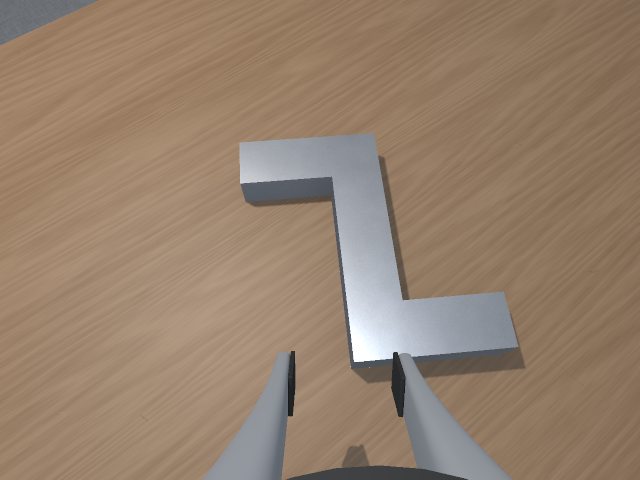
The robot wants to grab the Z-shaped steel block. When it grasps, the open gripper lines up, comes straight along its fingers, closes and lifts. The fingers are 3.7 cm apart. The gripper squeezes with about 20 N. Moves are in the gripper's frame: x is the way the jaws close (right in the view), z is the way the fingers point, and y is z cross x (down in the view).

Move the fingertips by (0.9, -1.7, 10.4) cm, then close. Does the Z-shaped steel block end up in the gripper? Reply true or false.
false

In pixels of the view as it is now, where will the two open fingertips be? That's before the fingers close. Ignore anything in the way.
(320, 247) and (382, 248)

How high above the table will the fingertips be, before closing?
1.1 cm
